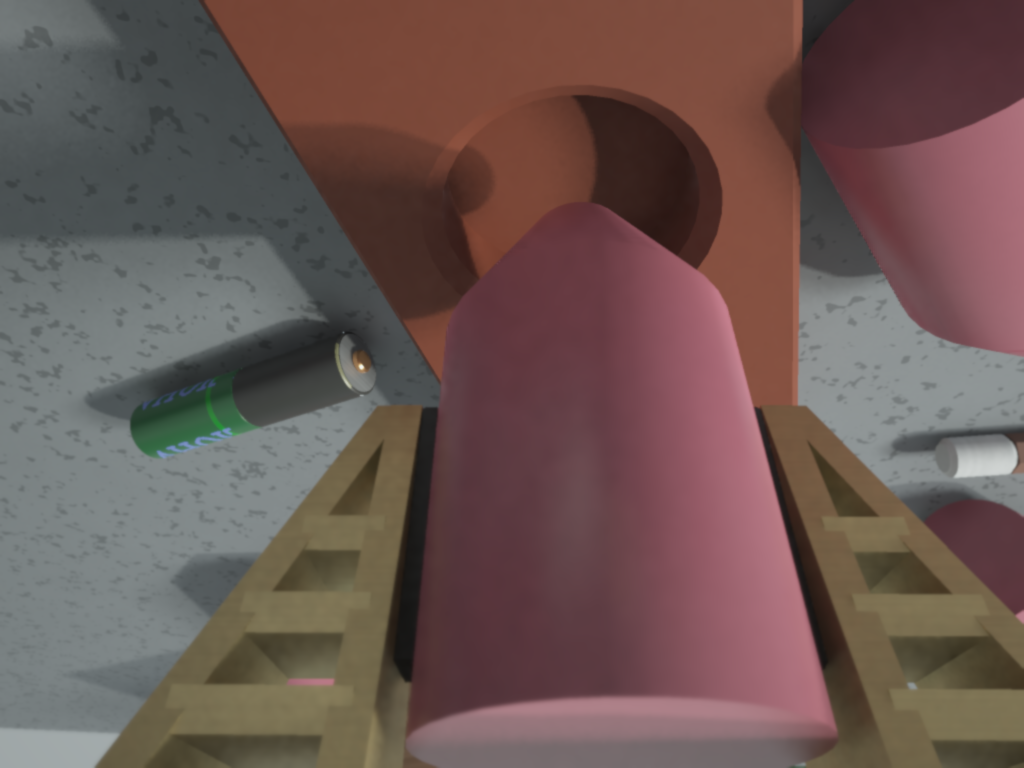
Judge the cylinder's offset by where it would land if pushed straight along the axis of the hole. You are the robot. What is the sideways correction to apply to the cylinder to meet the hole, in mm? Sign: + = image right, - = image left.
-0.7 mm
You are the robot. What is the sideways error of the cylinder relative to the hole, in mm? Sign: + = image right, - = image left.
+0.7 mm
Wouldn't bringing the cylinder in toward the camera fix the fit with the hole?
Yes
